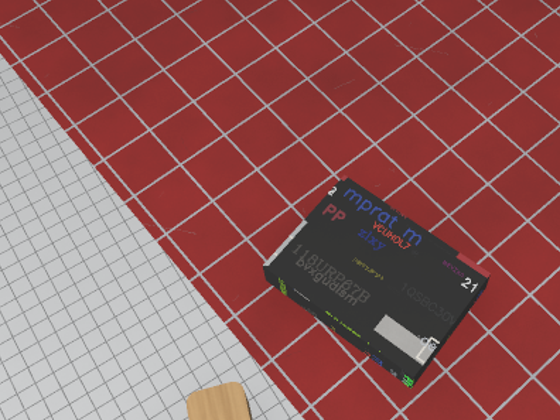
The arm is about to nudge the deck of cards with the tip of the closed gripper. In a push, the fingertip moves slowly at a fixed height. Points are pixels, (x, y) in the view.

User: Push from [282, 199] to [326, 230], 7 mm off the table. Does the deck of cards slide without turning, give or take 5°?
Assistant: Yes.
